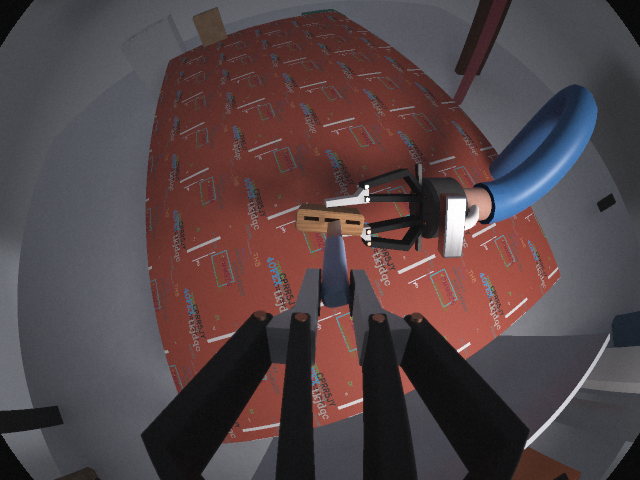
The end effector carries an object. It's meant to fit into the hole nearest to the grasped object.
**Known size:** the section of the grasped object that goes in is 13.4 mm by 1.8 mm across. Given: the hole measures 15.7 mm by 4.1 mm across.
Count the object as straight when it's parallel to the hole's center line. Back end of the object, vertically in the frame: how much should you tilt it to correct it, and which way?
4.2°, up
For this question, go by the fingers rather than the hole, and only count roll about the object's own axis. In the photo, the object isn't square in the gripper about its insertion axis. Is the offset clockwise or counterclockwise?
Counterclockwise
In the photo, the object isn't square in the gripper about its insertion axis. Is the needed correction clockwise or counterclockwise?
Clockwise
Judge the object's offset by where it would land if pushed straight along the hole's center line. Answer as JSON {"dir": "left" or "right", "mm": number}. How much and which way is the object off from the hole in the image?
{"dir": "right", "mm": 1.8}
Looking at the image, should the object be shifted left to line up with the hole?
Yes
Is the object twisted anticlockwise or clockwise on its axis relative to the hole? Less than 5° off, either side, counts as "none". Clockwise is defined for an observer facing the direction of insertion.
anticlockwise
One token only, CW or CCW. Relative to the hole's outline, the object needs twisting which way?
CW
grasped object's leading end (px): (334, 221)
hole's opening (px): (332, 220)
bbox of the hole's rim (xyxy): [324, 217, 339, 223]
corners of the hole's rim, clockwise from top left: (325, 217), (339, 219), (339, 223), (324, 221)
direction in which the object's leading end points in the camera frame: [0.05, -0.36, 0.93]
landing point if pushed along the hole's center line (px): (333, 220)
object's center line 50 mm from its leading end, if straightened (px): (335, 234)
